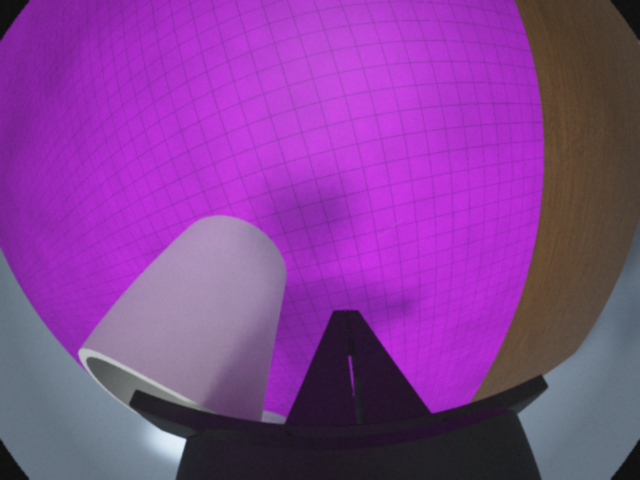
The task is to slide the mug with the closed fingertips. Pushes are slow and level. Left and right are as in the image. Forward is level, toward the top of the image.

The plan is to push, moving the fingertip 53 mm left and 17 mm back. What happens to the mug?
It slides along with almost no turn.
